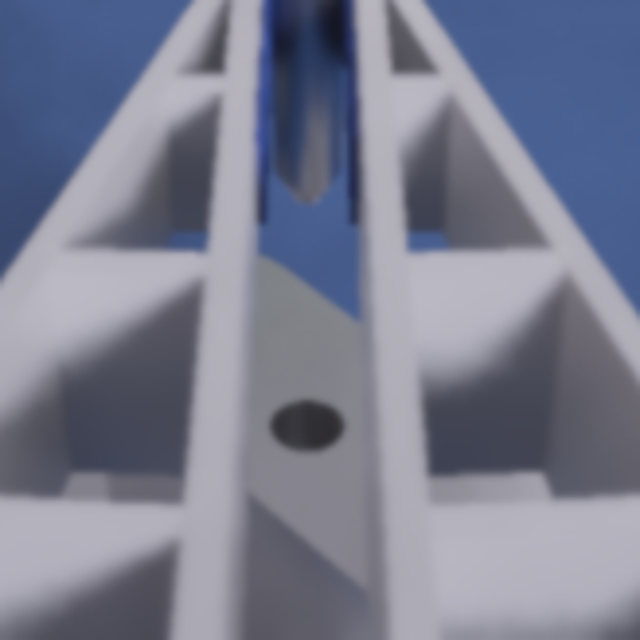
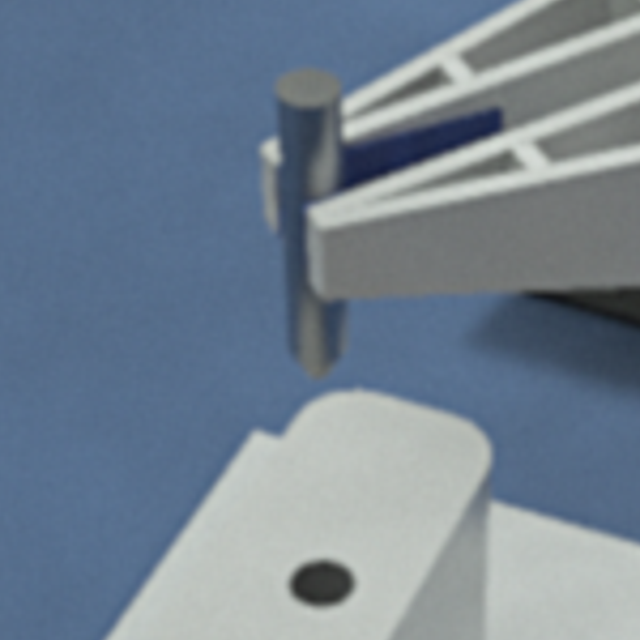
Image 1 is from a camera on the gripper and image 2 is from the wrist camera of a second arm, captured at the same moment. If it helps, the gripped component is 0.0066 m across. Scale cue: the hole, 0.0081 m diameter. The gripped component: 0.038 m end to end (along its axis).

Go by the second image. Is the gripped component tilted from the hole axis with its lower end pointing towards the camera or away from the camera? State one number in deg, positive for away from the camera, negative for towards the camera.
0

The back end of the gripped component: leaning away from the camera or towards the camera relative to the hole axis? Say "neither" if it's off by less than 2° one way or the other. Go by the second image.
neither
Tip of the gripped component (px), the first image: (307,196)
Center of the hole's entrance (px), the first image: (307,426)
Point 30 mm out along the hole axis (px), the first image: (308,222)
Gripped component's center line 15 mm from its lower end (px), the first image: (308,72)
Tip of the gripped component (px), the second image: (318,371)
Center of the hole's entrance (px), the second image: (322,583)
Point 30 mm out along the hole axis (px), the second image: (314,399)
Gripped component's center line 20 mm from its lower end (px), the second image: (313,228)
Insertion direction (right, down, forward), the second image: [-0.08, 0.71, 0.70]
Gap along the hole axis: 34 mm
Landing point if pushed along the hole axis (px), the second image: (326,582)
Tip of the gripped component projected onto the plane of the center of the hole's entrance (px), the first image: (306,429)
